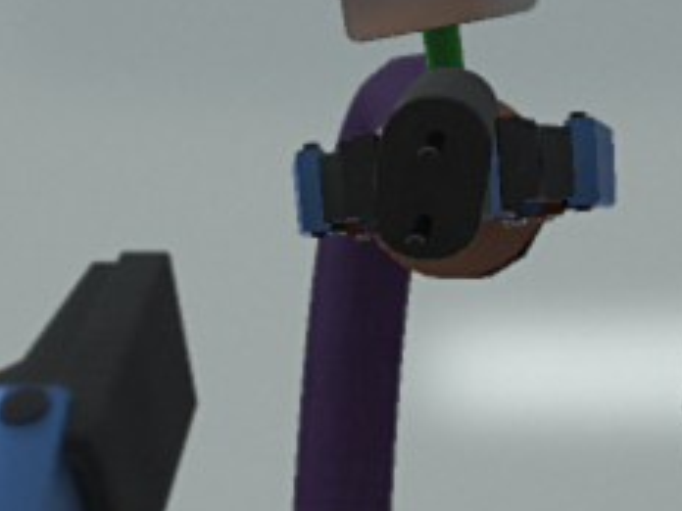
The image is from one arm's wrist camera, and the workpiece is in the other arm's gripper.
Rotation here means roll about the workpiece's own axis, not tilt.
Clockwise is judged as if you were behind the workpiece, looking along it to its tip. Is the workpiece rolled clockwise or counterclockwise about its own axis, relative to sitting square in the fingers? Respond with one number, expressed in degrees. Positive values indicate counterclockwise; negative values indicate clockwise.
14

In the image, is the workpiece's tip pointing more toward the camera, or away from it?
toward

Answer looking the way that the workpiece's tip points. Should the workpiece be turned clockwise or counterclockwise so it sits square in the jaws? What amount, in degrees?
clockwise, 14 degrees

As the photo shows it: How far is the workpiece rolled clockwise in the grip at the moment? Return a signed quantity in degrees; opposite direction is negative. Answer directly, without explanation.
14

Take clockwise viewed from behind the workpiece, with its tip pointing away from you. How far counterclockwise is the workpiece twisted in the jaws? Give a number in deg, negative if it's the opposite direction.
14
